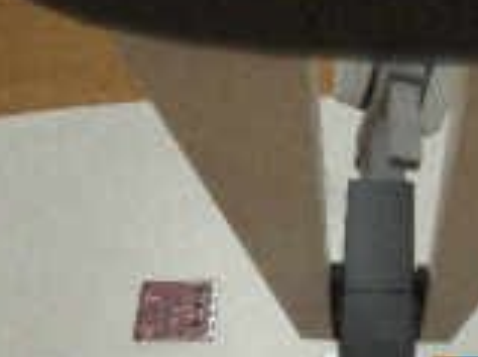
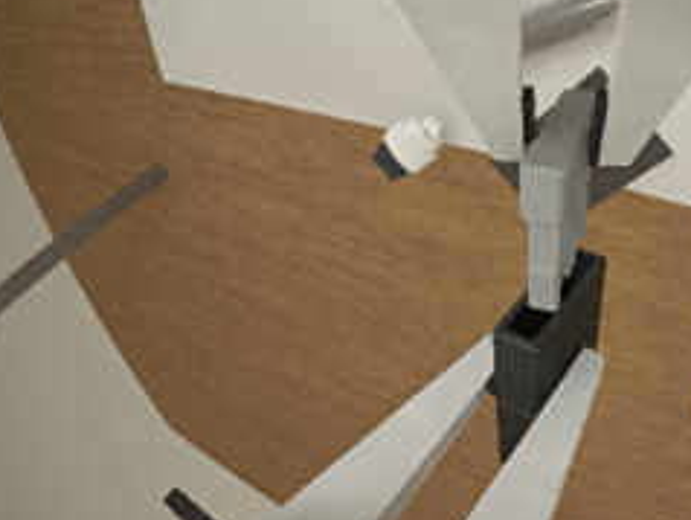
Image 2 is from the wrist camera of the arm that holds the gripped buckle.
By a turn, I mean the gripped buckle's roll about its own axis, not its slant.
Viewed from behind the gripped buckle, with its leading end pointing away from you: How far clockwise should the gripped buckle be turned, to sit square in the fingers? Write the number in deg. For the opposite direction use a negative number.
-13
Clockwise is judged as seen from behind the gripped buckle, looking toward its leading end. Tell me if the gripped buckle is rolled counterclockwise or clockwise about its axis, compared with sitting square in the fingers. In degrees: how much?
13° clockwise
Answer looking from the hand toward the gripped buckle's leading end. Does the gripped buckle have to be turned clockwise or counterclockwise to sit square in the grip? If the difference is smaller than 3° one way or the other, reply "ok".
Counterclockwise
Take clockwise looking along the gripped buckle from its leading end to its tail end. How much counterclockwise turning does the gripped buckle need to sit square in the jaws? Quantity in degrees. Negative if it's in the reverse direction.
-13
